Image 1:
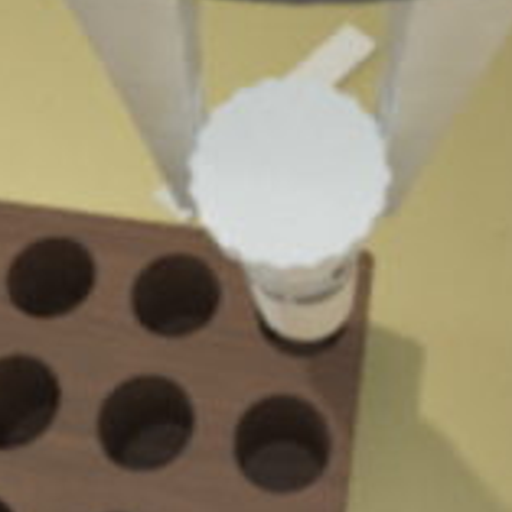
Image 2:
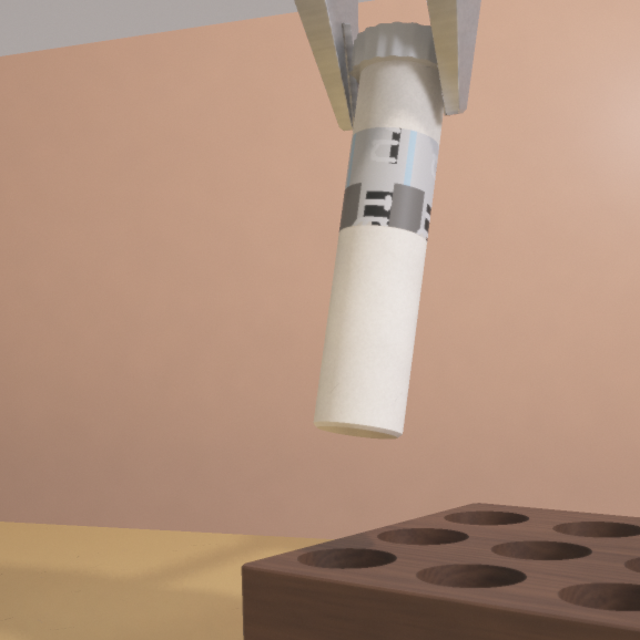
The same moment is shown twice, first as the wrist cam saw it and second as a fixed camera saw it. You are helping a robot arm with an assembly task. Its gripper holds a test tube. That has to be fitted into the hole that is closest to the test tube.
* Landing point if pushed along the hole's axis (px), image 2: [359, 552]
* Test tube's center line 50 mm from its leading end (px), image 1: [299, 249]
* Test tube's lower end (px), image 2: [357, 432]
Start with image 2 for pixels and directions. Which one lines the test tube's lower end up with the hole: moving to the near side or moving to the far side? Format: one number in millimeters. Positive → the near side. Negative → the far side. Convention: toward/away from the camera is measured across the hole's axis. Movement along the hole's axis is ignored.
6.7
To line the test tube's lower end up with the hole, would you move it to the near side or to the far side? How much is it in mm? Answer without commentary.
Near side, 6.7 mm
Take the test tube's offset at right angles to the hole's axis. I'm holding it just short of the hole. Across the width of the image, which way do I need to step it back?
To the left.
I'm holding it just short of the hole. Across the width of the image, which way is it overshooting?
To the right.
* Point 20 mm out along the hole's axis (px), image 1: [303, 283]
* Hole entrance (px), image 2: [346, 558]
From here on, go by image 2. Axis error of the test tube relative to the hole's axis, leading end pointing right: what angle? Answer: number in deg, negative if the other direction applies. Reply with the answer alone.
-9
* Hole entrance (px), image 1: [302, 313]
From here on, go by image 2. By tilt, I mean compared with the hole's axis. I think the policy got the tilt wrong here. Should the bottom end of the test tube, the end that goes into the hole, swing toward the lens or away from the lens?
away
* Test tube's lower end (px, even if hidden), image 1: [305, 292]
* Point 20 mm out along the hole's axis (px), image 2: [345, 480]
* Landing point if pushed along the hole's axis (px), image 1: [303, 338]
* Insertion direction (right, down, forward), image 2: [0.03, 1.00, 0.08]
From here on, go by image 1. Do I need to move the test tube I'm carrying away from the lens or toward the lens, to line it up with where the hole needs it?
I need to move it away from the lens.
